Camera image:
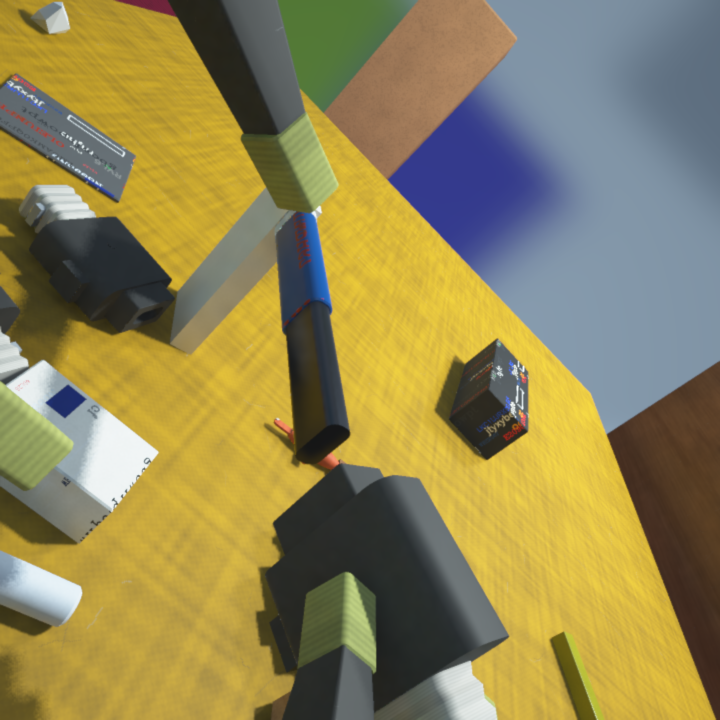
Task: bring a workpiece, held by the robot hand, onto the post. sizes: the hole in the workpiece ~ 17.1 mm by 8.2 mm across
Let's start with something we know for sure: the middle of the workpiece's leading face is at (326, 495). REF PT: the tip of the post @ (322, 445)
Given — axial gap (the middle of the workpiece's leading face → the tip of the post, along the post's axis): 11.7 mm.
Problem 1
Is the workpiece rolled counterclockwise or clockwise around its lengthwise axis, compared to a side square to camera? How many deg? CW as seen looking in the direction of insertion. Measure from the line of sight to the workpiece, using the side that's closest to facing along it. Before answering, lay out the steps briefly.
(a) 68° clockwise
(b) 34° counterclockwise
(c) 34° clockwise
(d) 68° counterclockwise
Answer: Across its leading end, its midline runs from (293, 523) to (361, 465)
Square to the camera, that would run from (279, 518) to (372, 472)
So it's rolled about 34° counterclockwise
So: b

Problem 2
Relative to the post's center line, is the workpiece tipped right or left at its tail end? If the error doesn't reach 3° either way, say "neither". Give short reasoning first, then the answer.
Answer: Leading end at (326, 495)
50 mm back along its center line: (422, 705)
If it were straight, that would be at (353, 718)
The difference has a component of 73.3 px right
At about 5.14 px/mm, that's 73.3 / 5.14 = 14.3 mm
Its tail end leans asin(14.3 / 50) = 17° that way, so its leading end points left
So: right

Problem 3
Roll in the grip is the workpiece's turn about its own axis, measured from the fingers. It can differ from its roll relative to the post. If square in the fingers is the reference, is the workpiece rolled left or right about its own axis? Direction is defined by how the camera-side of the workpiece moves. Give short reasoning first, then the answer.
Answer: Across its leading end, its midline runs from (293, 523) to (361, 465)
Square in the fingers, that would run from (287, 523) to (366, 466)
So it's rolled about 10° left
So: left

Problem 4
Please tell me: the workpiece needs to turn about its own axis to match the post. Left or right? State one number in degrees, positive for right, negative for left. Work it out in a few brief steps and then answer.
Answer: Across its leading end, its midline runs from (293, 523) to (361, 465)
Matched to the post, that would run from (294, 523) to (360, 464)
So it's rolled about 2° right
So: -2

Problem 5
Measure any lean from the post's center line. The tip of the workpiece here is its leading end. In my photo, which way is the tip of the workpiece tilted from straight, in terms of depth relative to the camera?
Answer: Toward the camera

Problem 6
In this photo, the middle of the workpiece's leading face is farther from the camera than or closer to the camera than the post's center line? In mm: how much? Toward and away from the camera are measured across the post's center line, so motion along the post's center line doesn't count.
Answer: 5.4 mm farther

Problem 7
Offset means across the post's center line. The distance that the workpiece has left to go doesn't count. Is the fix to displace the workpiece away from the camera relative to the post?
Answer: No

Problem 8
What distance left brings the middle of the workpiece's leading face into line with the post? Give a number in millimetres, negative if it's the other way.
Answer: -0.6

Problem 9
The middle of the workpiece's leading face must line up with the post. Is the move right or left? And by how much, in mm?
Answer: 0.6 mm right

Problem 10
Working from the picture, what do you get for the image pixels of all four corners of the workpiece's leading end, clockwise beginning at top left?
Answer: (270, 523), (339, 461), (381, 467), (315, 524)

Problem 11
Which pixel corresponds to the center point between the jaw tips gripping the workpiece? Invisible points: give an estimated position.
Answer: (406, 651)

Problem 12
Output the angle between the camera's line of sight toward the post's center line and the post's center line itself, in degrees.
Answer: 50

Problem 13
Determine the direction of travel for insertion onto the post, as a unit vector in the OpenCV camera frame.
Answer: [-0.14, -0.66, 0.74]

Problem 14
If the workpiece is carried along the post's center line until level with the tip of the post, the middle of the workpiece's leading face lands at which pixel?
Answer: (321, 458)
